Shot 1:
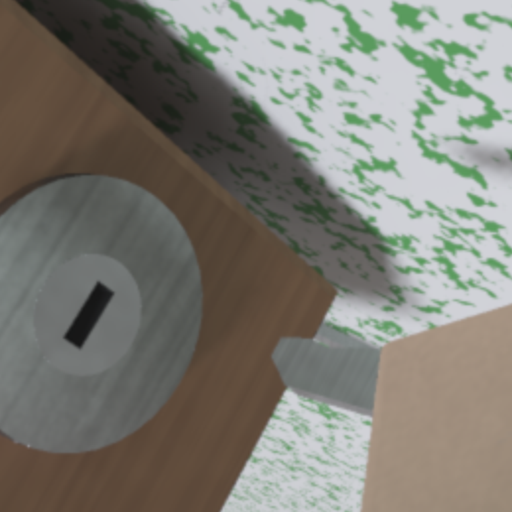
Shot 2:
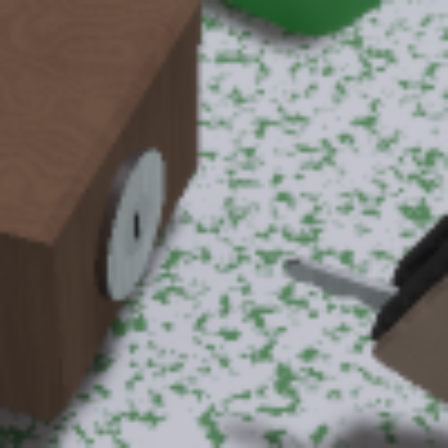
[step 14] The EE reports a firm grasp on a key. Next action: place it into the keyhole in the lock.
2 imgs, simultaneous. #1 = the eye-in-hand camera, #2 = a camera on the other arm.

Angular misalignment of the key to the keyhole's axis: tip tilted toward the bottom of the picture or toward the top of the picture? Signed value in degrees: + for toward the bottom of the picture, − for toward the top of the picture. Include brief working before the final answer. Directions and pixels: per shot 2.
Tip at (285,267)
10 mm back along its center line: (340,285)
If it were straight, that would be at (342,281)
The difference has a component of 4.1 px toward the bottom of the picture
At about 5.89 px/mm, that's 4.1 / 5.89 = 0.7 mm
Its tail end leans asin(0.7 / 10) = 4° that way, so its tip points toward the top of the picture
So: -4
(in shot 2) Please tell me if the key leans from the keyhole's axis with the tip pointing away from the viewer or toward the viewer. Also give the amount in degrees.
Away, 4°
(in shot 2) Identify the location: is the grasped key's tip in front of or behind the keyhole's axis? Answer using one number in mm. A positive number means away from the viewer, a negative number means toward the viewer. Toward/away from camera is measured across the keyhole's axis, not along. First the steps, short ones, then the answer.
Shot 2: tip at (285,267), keyhole at (136,225)
Shot 1: tip at (282,352), keyhole at (89,314)
Let g be the gap along the axis, d the offset away from shot 2's camera, and s the offset downward in shot 2
s ≈ 0.7 mm
In shot 2 it looks 26.5 mm out along the axis: 0.96 g + 0.28 d = 26.5
In shot 1 it looks -0.7 mm across the axis (down is positive): -0.91 d - 0.42 s = -0.7
Solving: g = 27.5 mm, d = 0.4 mm
So: 0.4
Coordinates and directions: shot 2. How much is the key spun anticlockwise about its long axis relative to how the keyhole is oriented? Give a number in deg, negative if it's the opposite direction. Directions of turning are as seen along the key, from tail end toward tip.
0
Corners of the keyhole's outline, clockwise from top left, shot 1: (97,280), (115,292), (80,350), (62,337)
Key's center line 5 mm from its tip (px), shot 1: (325,363)
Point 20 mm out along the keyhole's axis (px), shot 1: (219,345)
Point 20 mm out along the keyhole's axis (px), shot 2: (244,252)
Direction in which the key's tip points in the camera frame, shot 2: [-0.87, -0.29, 0.39]
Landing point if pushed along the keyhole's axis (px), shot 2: (136,229)
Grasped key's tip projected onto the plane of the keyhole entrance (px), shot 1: (94,309)
